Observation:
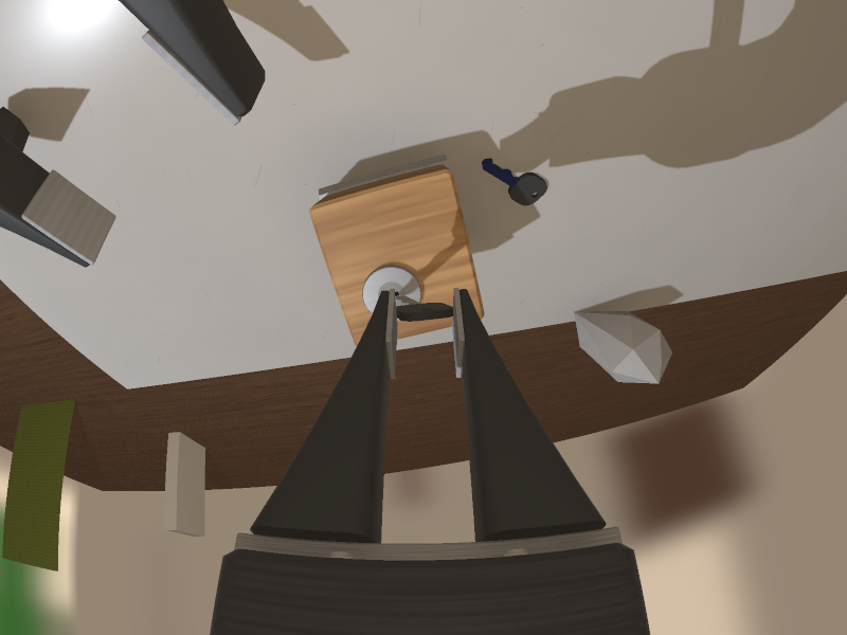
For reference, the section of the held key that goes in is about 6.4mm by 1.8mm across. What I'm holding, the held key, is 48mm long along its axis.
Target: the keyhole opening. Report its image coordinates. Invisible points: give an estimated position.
(391, 295)
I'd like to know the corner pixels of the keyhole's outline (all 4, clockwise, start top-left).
(383, 294), (398, 291), (399, 295), (385, 298)
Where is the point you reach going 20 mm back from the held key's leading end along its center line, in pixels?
(409, 304)
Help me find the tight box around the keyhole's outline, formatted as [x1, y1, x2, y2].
[383, 291, 399, 298]
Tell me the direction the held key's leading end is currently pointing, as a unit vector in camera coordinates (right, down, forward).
[-0.27, -0.17, 0.95]
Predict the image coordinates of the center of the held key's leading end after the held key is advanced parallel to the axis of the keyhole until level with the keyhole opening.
(398, 296)
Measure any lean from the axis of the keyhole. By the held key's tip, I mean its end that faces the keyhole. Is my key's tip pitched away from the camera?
Yes.
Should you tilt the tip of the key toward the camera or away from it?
toward
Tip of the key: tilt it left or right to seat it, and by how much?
Right by 13°
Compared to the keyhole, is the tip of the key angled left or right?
Left.
